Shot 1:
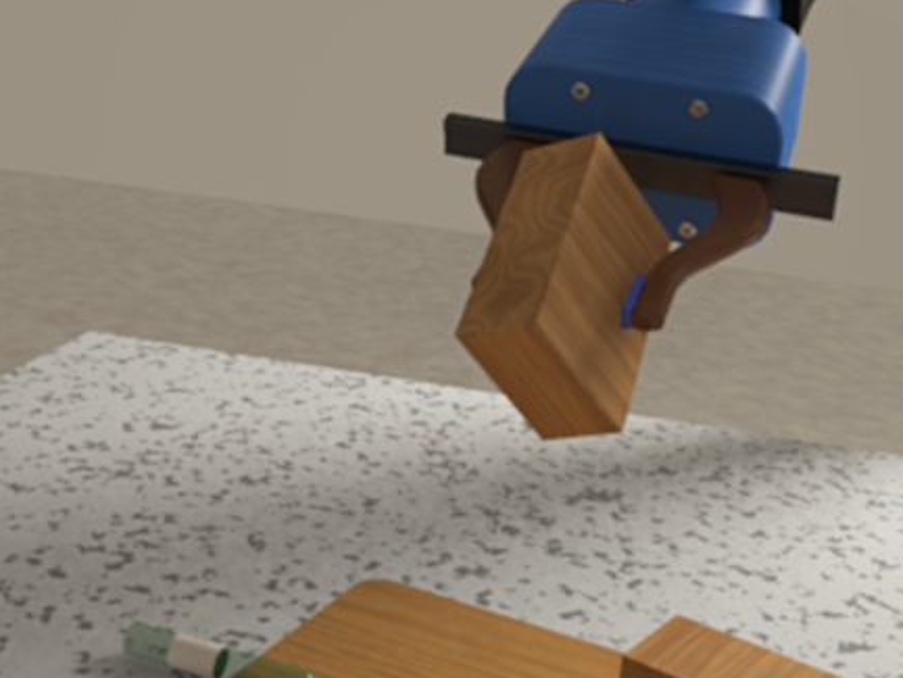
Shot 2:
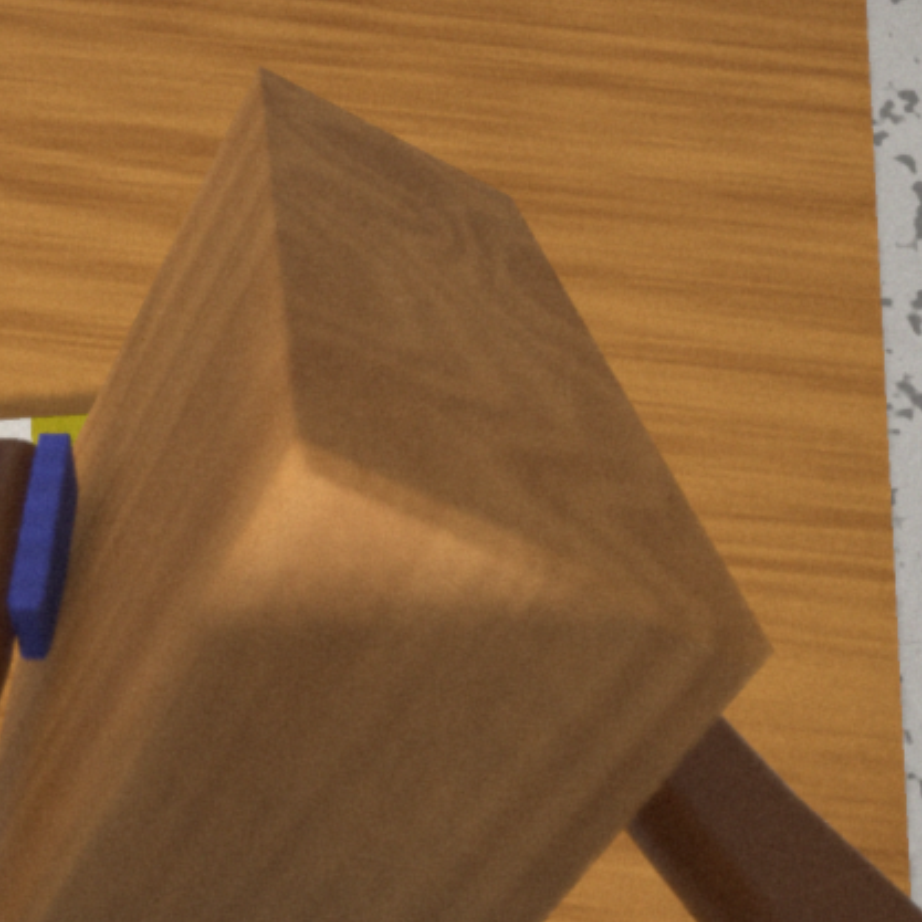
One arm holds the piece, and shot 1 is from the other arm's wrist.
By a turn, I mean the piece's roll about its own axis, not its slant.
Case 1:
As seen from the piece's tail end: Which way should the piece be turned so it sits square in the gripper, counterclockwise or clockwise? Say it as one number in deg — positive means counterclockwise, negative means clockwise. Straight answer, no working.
27
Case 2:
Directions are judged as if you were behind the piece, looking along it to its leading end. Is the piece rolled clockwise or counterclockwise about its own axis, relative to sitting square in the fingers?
Clockwise
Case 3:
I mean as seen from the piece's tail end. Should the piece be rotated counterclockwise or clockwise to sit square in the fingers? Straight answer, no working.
Counterclockwise
